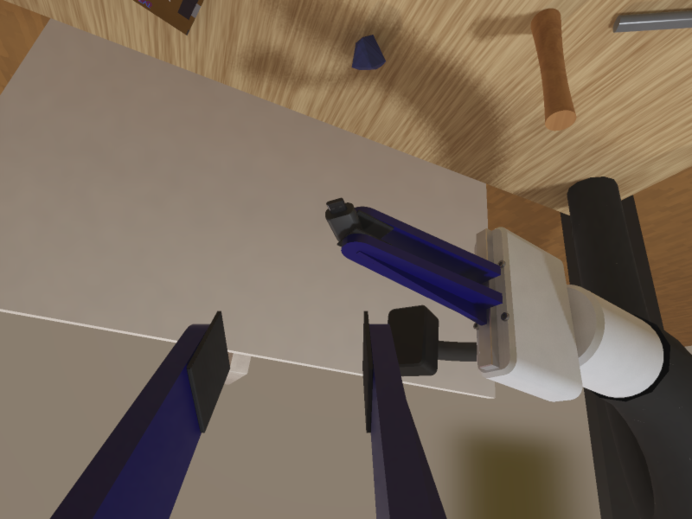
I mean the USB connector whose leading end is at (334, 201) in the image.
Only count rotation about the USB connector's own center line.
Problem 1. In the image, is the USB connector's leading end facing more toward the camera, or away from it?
toward
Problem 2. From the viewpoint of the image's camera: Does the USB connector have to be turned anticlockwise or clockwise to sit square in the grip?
clockwise
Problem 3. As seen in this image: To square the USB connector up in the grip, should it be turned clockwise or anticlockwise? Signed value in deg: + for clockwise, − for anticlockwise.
15
